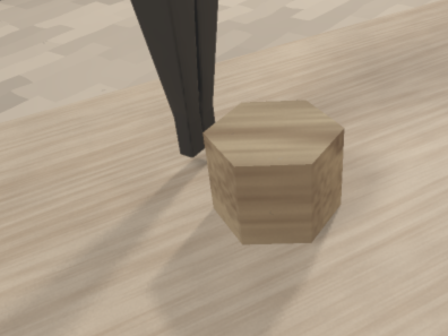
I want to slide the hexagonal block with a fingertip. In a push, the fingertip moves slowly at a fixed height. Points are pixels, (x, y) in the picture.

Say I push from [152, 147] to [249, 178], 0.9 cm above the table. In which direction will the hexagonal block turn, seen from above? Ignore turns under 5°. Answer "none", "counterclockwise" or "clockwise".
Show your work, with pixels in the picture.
In the picture, it goes mostly right.
The center of mass is at [275, 170]. Projected to the push's height, it's at [275, 186].
The push's line passes through the center of mass.
Pushing right, through the center of mass, slides it with almost no turn.
Answer: none
